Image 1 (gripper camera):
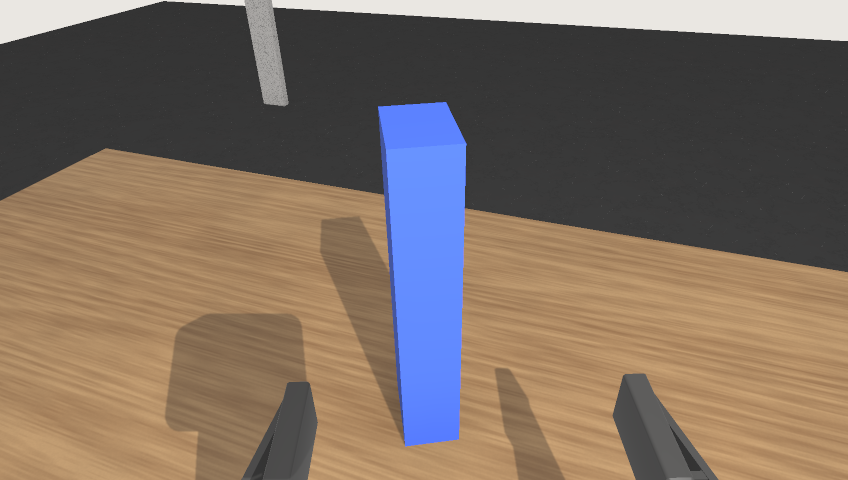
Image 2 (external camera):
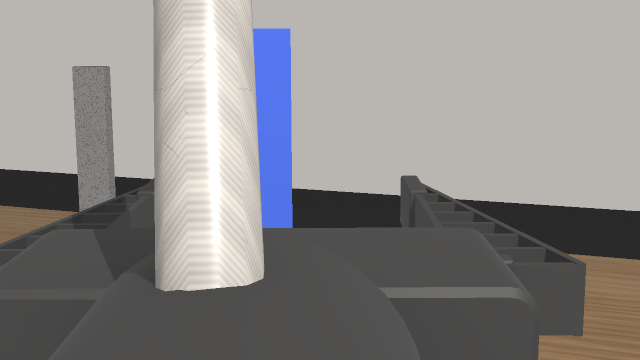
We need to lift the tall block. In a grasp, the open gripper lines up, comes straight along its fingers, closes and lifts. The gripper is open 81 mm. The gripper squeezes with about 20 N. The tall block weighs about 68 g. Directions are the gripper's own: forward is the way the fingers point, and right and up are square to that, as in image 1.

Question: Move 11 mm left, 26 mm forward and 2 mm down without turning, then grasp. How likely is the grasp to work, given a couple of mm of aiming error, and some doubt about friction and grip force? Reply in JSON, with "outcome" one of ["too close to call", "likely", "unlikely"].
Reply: {"outcome": "unlikely"}

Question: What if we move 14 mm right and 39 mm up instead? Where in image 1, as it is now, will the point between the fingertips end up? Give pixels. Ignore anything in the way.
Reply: [530, 281]

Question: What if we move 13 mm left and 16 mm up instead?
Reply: [416, 358]

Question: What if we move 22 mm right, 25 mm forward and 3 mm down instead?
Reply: [531, 339]
